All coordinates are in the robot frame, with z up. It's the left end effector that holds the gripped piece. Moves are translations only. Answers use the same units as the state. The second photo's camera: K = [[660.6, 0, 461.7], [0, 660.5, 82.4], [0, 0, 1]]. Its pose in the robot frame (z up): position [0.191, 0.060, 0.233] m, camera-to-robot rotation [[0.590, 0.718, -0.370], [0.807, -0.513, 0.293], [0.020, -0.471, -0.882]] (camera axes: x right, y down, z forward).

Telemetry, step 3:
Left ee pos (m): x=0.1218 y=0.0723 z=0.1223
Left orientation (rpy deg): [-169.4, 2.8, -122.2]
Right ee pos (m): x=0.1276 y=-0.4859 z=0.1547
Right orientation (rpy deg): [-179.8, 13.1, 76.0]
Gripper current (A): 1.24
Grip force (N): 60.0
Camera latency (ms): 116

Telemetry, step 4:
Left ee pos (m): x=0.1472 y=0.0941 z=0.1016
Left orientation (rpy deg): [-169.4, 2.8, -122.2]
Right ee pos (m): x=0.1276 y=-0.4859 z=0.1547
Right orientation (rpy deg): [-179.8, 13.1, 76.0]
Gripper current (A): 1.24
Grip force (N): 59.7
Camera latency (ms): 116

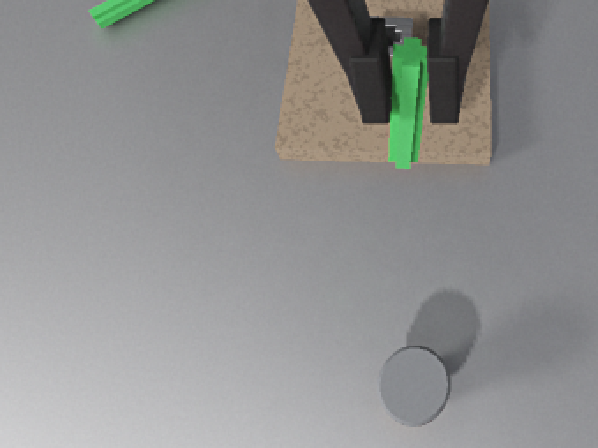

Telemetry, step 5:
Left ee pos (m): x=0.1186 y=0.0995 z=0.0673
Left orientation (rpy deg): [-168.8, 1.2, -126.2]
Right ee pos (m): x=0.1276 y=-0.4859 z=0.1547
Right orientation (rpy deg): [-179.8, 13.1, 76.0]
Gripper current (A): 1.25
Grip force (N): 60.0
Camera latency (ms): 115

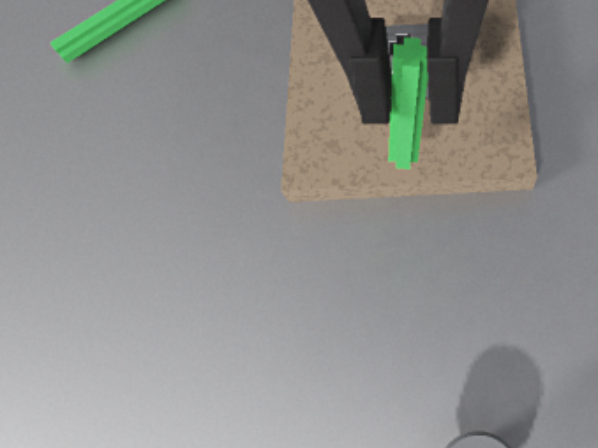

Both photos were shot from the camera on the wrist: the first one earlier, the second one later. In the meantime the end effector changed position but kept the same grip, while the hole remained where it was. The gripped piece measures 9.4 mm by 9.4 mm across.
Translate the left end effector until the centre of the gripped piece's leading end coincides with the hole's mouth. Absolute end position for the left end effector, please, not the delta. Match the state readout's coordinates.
x=0.0828 y=0.1236 z=0.0632

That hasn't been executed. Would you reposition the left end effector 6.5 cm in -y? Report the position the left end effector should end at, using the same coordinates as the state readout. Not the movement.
x=0.1186 y=0.0345 z=0.0673
